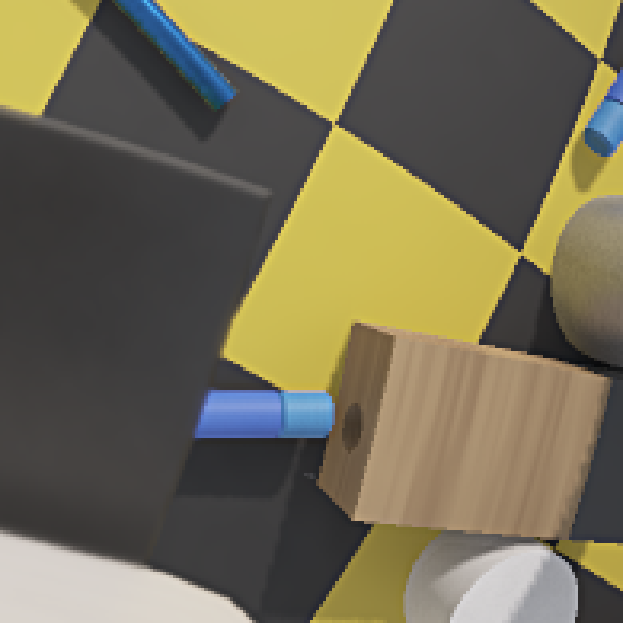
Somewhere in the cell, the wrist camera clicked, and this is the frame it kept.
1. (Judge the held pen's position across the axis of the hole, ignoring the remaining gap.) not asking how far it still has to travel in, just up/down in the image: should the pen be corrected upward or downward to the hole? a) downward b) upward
a
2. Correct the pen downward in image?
Yes
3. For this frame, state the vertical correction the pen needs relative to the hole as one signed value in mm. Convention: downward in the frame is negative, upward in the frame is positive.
-2.0 mm
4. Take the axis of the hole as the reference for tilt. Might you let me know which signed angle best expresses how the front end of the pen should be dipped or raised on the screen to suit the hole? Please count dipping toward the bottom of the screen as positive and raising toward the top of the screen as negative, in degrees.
+8.1°
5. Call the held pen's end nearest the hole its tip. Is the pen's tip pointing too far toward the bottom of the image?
No
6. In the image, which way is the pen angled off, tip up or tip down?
Tip up
